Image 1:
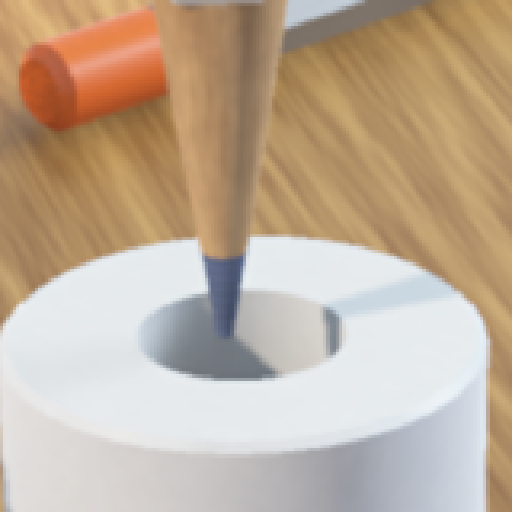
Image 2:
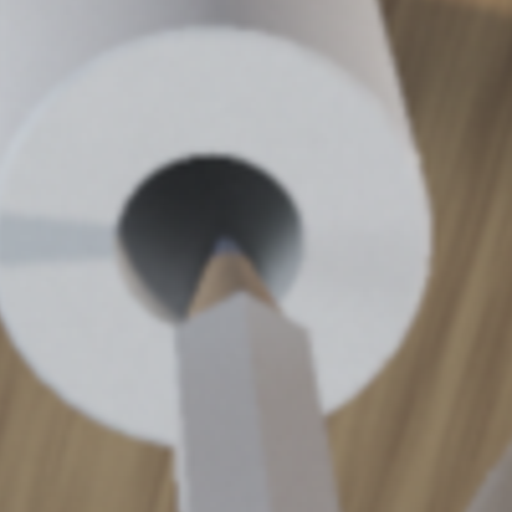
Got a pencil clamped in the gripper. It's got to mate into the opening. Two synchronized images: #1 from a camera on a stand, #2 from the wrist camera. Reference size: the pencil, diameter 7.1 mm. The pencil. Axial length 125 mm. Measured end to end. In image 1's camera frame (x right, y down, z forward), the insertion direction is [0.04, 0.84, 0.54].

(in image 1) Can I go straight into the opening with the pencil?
Yes. It's lined up and straight, so guide it straight in.

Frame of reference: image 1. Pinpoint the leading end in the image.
(225, 335)

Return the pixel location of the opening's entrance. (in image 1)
(241, 334)

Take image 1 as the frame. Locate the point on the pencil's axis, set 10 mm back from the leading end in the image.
(222, 124)

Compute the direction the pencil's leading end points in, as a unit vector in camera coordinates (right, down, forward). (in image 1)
[0.05, 0.84, 0.54]

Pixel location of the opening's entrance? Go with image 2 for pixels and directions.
(209, 243)

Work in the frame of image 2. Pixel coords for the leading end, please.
(225, 245)

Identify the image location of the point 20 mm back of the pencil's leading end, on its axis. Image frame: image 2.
(243, 391)

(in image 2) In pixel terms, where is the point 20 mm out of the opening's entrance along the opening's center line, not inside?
(225, 387)

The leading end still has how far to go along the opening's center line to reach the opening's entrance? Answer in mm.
0.2 mm

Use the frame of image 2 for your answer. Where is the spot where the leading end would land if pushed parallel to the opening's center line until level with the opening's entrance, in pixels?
(225, 244)

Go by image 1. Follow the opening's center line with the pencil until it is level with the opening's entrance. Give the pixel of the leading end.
(225, 338)

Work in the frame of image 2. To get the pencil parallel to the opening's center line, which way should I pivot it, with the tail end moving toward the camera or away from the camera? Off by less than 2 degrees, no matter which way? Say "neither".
neither

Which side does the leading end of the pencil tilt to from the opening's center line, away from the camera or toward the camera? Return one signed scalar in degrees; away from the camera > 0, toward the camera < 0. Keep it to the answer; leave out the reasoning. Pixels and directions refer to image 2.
0
